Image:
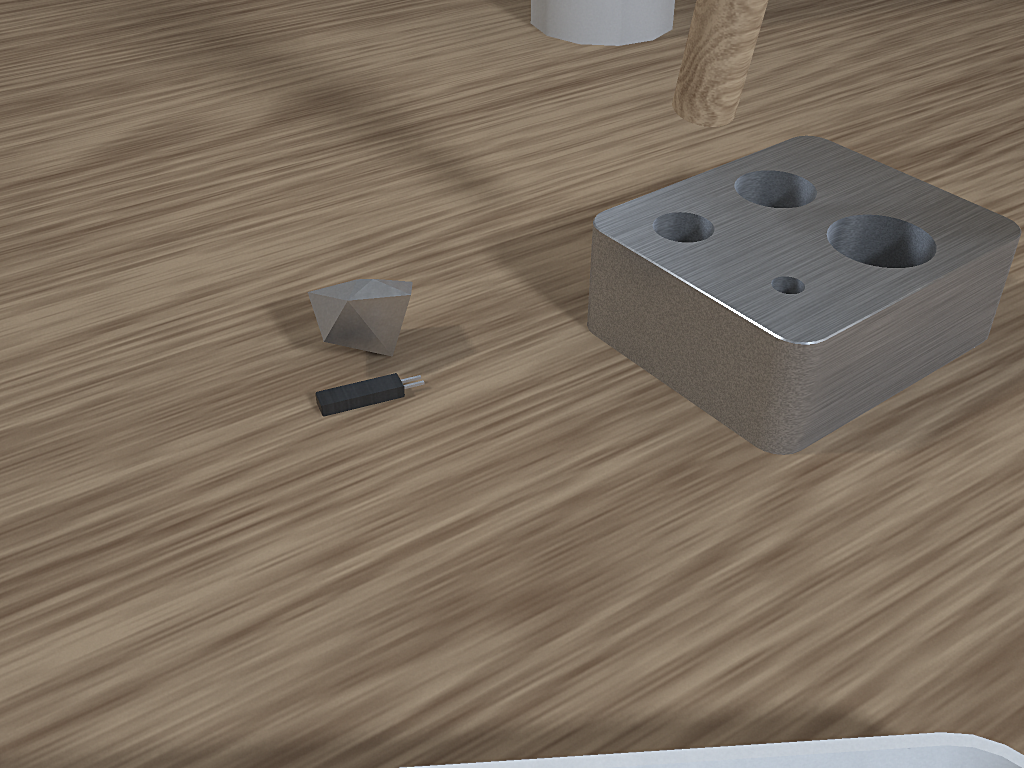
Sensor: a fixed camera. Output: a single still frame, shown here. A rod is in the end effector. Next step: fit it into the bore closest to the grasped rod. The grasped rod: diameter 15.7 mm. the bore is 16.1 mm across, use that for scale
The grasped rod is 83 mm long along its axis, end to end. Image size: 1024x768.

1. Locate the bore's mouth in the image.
[683, 227]

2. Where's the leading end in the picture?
[703, 108]

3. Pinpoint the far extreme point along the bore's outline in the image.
[685, 212]

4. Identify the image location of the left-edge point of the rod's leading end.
[672, 102]

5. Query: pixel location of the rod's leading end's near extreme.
[701, 125]

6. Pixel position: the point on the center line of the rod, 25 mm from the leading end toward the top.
[728, 14]

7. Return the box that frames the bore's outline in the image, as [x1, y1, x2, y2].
[652, 212, 714, 242]

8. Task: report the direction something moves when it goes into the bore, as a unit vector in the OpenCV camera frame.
[0.00, 0.80, 0.60]

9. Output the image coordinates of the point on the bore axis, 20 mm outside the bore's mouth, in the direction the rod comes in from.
[691, 156]

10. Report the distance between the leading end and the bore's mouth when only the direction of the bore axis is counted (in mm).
32.5 mm

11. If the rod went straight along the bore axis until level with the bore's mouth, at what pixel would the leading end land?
[690, 225]

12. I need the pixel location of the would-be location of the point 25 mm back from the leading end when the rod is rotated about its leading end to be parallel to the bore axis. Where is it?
[715, 6]

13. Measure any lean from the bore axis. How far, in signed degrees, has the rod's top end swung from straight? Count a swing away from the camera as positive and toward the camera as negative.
-9°

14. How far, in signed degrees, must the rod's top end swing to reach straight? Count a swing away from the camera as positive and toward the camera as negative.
+9°

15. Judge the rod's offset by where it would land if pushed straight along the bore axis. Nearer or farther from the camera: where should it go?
nearer

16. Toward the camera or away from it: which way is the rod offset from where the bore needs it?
Away

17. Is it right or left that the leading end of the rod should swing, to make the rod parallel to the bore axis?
Right

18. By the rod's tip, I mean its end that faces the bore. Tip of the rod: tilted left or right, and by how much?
Left by 7°
